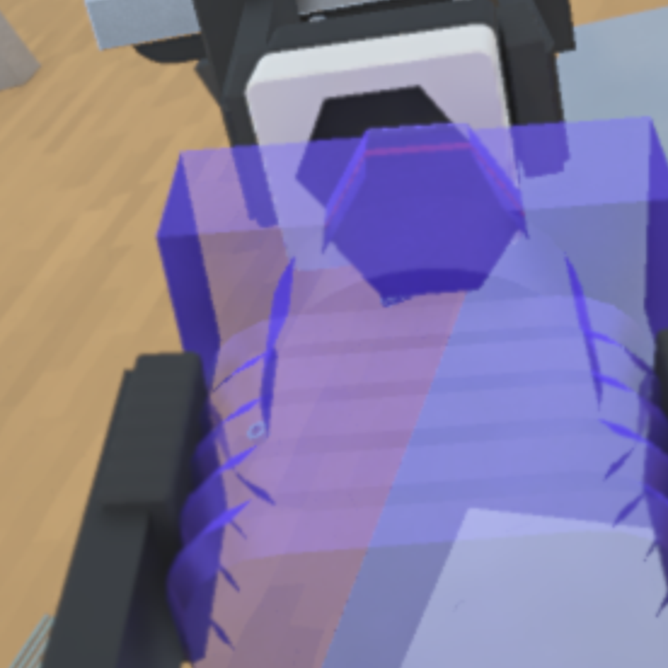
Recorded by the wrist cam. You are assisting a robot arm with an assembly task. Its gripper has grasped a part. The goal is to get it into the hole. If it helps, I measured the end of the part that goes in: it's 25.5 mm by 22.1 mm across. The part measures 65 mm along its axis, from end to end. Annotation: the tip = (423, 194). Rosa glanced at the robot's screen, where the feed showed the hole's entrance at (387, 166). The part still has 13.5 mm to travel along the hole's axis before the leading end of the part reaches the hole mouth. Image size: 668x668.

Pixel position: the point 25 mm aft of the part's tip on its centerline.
(428, 320)
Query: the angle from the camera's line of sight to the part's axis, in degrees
35
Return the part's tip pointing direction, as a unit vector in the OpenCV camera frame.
[-0.04, -0.51, 0.86]
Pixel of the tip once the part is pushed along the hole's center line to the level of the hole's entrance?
(428, 148)
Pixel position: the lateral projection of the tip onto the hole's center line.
(378, 212)
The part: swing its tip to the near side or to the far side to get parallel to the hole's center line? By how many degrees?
5° to the far side
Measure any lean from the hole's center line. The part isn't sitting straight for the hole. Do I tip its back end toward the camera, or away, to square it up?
Toward
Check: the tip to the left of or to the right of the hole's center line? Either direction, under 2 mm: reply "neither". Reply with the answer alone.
right
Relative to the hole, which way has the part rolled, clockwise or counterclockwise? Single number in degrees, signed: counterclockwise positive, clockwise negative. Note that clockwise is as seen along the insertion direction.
-6
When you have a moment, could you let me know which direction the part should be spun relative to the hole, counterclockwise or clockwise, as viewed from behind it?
Counterclockwise
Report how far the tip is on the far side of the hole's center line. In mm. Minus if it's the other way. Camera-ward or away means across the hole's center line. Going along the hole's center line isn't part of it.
-3.7
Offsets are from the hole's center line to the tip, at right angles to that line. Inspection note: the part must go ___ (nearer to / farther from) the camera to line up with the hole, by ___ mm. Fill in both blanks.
Farther from, 3.7 mm
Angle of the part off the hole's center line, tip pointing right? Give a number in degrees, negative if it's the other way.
-5
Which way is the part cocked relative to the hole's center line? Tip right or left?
left
